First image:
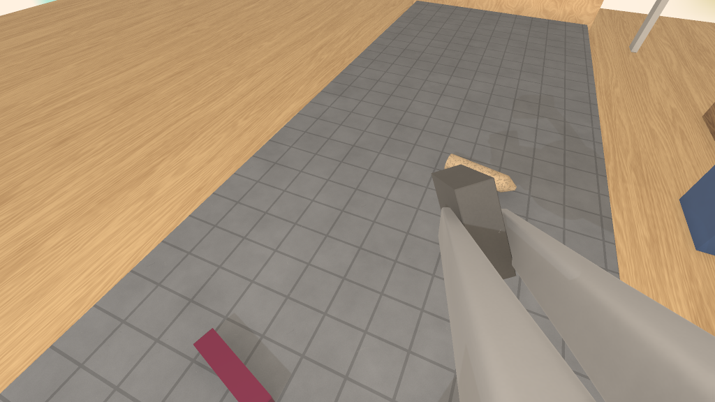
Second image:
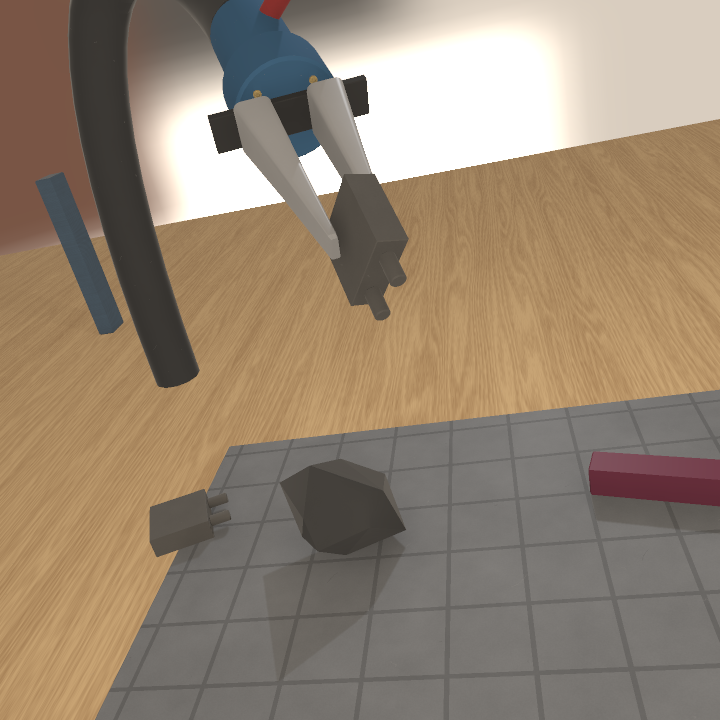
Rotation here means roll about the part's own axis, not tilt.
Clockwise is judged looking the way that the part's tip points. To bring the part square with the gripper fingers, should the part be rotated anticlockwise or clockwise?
clockwise

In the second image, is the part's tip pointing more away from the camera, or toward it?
toward

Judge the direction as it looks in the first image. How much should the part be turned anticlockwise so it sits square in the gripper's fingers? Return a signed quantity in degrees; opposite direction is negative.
-19
